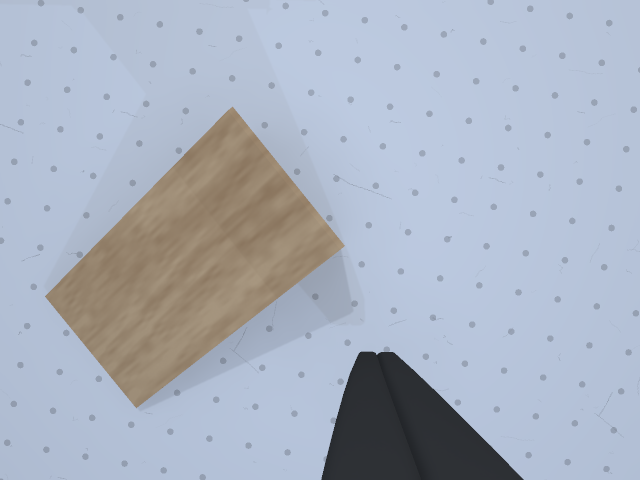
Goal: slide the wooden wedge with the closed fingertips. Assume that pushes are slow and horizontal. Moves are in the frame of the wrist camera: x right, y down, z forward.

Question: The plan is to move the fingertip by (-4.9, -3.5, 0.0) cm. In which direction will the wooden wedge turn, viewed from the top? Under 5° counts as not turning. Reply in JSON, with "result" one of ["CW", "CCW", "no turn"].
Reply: {"result": "no turn"}
